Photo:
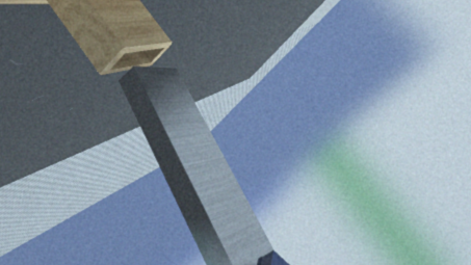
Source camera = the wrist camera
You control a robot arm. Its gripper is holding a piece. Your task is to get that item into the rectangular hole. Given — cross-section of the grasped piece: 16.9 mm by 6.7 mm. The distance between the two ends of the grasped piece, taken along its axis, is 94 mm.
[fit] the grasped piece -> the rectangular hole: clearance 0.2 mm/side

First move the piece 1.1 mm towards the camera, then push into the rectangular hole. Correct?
Not yet. Swing the piece's tail end 8° right and 8° away from the camera, pivoting on its tip. Then make that move, and guide it straight in.
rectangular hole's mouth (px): [138, 58]
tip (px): [148, 74]
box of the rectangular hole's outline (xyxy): [109, 47, 165, 70]
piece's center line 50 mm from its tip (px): [229, 233]
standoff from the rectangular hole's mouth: 5.3 mm
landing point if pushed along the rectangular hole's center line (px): [138, 60]
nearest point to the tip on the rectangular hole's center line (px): [149, 72]
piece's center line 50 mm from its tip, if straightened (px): [254, 216]
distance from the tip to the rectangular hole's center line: 1.2 mm
